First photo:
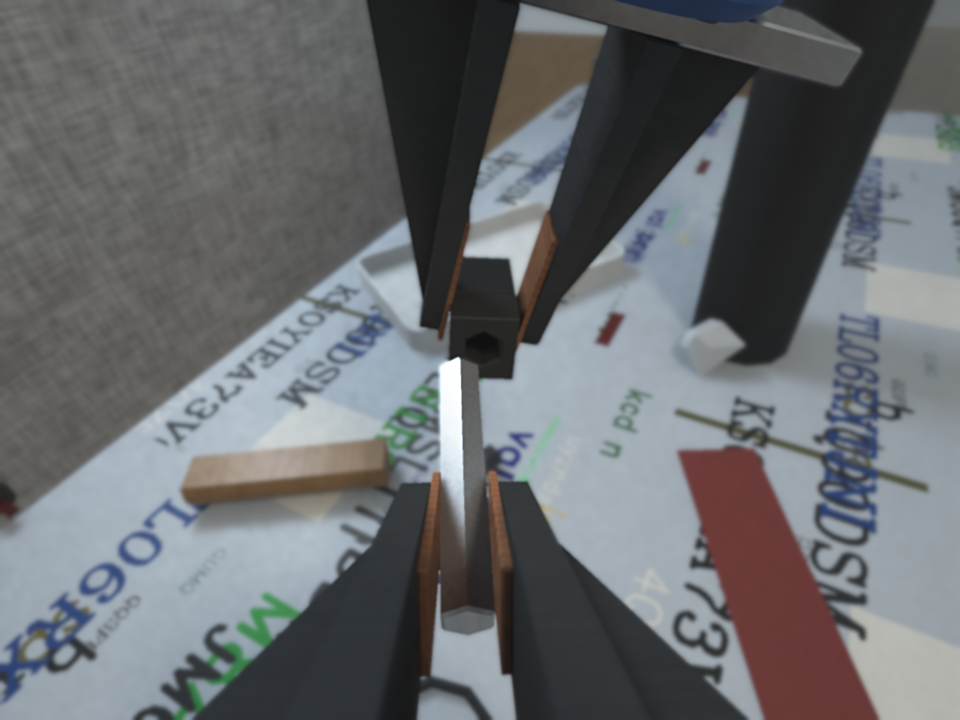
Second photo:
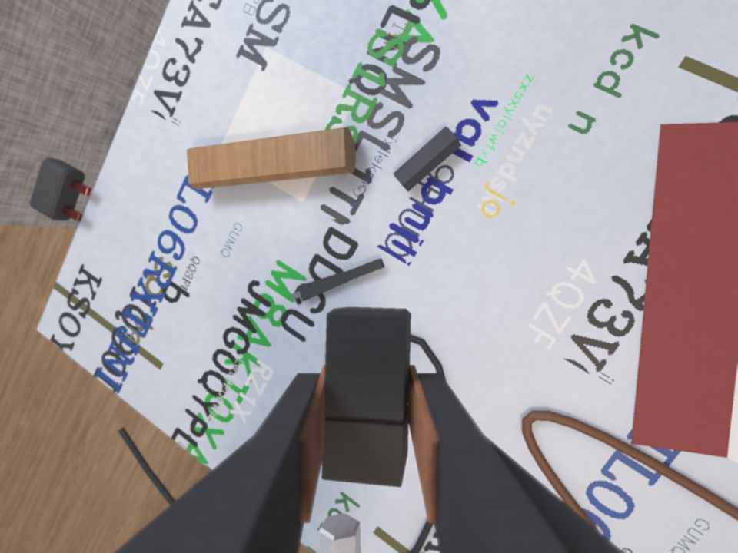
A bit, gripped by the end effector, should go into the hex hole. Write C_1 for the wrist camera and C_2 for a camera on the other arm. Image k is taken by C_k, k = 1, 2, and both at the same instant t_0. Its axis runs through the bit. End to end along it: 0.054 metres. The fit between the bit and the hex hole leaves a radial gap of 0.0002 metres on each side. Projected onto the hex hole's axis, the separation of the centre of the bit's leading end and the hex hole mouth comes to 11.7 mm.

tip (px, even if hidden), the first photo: [459, 372]
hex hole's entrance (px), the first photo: [482, 350]
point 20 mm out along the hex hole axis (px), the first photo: [485, 404]
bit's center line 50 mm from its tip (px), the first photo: [467, 598]
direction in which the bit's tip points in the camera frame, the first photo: [-0.05, -0.66, 0.75]
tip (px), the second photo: [339, 524]
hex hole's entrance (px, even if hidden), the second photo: [368, 466]
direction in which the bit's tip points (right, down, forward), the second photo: [-0.02, -1.00, -0.06]
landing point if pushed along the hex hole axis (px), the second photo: [341, 468]
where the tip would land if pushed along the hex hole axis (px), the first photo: [459, 342]
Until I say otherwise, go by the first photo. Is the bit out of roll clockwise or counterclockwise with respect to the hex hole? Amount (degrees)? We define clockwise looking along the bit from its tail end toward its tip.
counterclockwise, 4 degrees
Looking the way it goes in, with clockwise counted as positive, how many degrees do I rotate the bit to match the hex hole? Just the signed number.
+4
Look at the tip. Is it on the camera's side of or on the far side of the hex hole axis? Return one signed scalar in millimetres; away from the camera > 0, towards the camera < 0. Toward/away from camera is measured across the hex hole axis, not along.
-2
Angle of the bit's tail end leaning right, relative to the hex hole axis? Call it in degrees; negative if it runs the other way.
1
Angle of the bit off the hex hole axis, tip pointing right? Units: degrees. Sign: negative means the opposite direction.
-1
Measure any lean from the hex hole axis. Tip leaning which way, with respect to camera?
Toward the camera.
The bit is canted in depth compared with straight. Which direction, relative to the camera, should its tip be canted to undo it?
Away from the camera
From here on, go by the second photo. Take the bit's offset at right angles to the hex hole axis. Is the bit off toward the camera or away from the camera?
toward the camera
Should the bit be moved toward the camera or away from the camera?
away from the camera
